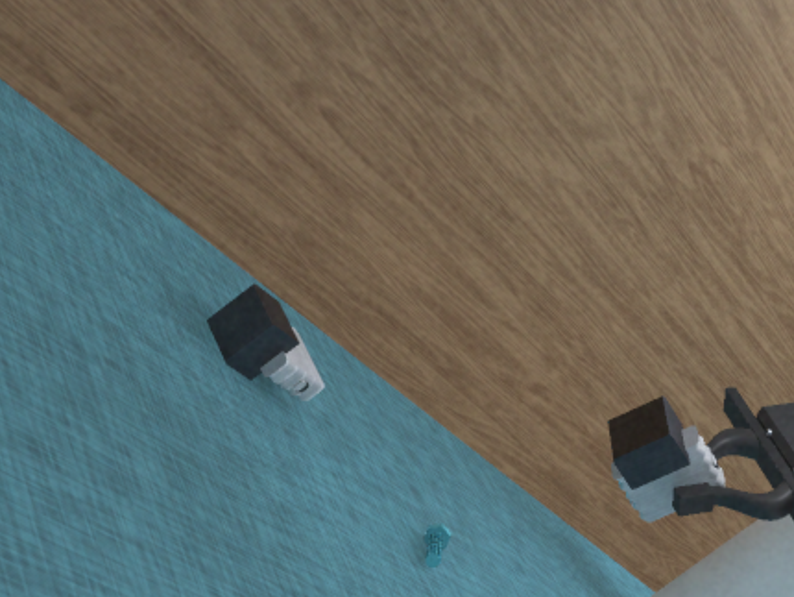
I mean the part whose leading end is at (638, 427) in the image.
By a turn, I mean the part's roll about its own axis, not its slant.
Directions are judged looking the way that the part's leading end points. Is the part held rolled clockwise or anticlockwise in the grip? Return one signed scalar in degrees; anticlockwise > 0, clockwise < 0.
12
